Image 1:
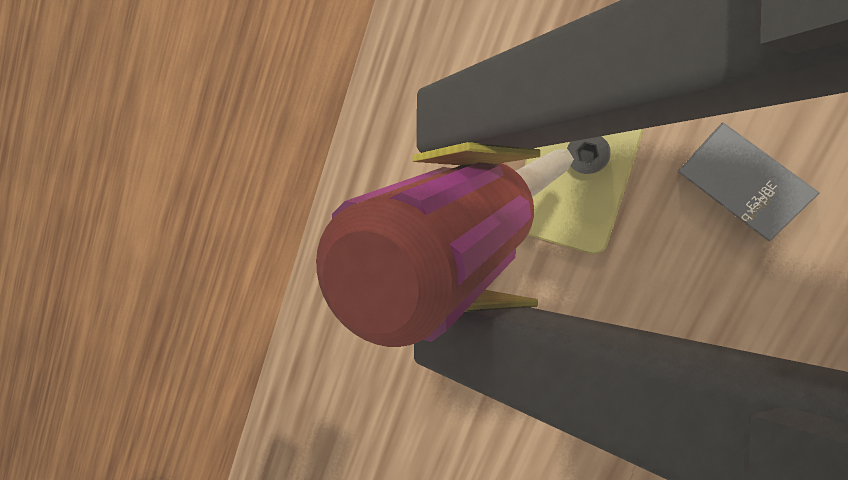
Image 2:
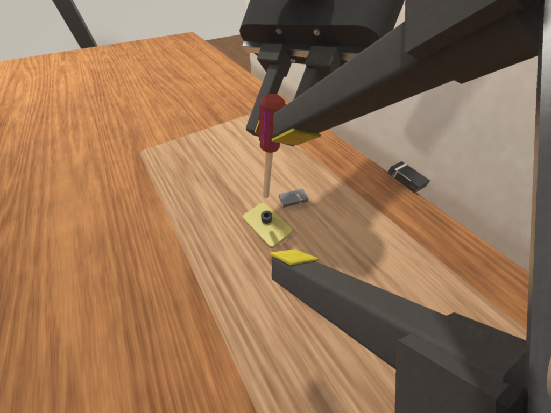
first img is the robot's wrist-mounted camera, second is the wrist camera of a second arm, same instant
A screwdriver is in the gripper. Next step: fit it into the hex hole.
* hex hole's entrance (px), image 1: (587, 153)
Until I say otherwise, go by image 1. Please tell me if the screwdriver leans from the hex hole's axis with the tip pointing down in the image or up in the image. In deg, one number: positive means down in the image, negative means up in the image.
-7
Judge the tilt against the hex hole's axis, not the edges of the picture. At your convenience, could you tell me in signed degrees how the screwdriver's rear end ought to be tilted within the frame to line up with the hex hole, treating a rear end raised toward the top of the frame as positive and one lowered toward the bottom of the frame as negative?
+7°
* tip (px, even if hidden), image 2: (265, 196)
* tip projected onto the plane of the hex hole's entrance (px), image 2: (267, 217)
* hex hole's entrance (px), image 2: (266, 215)
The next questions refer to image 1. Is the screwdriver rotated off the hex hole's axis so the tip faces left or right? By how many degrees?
1 deg right
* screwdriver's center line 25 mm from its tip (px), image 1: (546, 169)
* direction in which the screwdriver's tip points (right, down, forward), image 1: [0.39, -0.24, 0.89]
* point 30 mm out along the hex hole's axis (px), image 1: (577, 151)
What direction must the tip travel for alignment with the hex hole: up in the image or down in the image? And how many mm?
2.9 mm up
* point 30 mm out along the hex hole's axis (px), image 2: (265, 201)
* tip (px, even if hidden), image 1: (562, 159)
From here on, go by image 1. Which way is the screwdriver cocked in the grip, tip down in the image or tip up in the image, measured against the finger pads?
up
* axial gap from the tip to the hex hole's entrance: 45.4 mm
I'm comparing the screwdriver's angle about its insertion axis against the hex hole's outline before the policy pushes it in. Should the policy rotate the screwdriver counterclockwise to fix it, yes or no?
No.
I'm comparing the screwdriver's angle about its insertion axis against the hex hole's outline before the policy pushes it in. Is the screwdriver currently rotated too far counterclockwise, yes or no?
Yes.
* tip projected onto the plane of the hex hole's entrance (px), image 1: (579, 160)
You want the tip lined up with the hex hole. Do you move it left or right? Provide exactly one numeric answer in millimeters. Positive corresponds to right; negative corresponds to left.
2.8
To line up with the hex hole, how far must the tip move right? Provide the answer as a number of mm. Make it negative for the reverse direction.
2.8
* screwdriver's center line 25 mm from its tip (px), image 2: (266, 184)
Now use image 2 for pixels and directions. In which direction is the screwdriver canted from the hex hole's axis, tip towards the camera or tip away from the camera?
away
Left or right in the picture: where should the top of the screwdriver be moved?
Left
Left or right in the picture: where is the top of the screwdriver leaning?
Right
